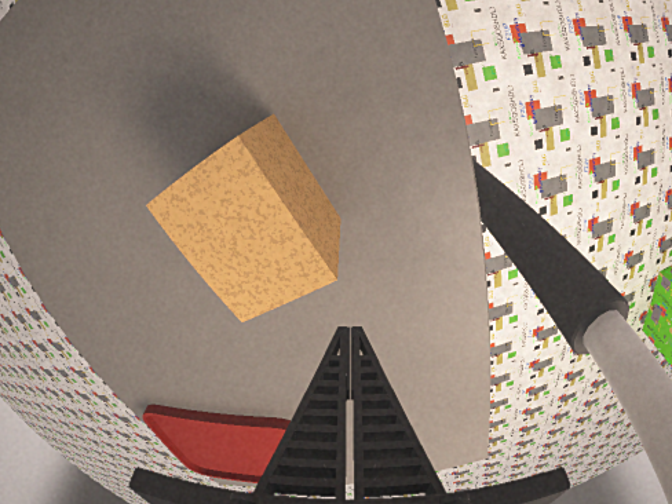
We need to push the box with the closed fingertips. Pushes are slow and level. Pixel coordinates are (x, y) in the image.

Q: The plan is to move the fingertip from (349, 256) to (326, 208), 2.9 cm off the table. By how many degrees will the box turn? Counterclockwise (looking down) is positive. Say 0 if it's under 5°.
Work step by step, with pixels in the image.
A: In the image, it goes mostly up.
The center of mass is at (255, 212). Projected to the push's height, it's at (260, 204).
The push's line passes right of the center of mass.
Pushing up, right of the center of mass, turns it counterclockwise.
Answer: 19
